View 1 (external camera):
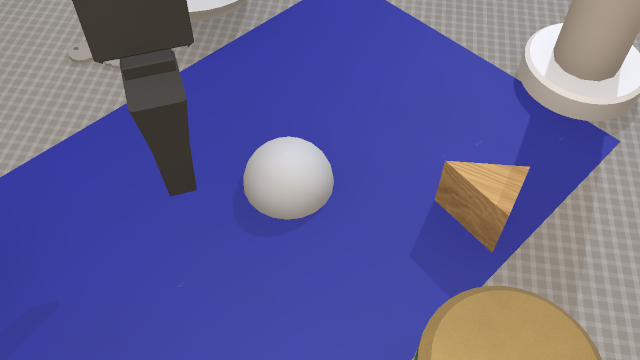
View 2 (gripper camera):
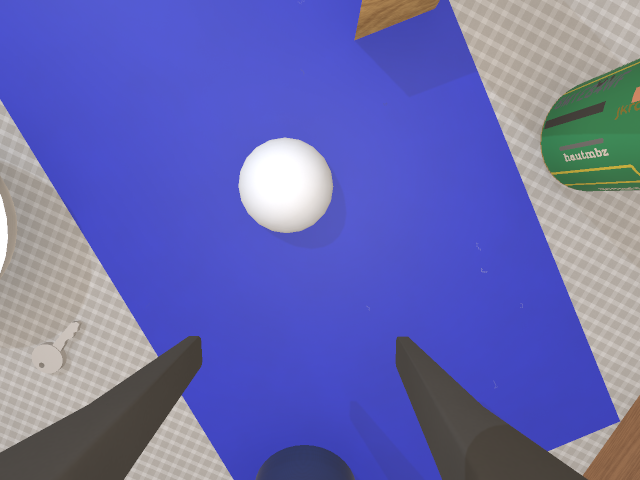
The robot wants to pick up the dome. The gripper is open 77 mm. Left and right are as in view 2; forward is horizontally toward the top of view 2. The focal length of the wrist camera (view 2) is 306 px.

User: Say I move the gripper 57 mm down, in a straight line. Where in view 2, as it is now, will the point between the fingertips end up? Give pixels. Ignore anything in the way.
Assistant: (306, 301)

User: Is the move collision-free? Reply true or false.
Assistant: true
